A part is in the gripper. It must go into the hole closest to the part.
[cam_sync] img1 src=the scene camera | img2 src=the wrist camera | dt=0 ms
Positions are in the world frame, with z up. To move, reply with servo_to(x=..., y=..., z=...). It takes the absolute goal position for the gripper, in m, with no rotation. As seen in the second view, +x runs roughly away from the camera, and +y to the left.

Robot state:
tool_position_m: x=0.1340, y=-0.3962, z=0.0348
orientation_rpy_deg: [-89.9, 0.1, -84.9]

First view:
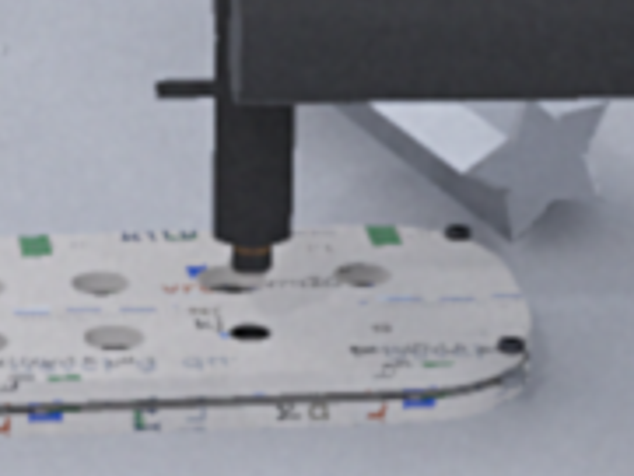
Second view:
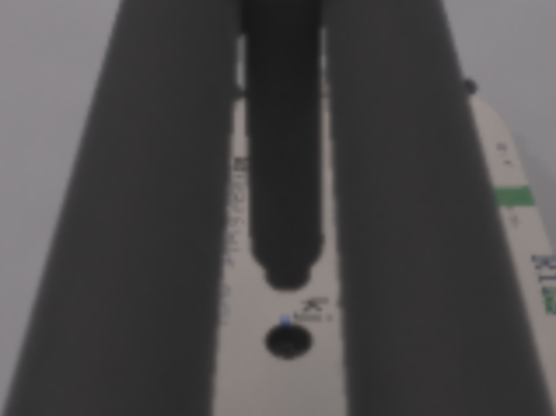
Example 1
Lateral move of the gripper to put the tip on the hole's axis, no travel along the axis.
servo_to(x=0.1340, y=-0.3962, z=0.0348)

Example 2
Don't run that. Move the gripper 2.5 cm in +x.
servo_to(x=0.1590, y=-0.3962, z=0.0348)
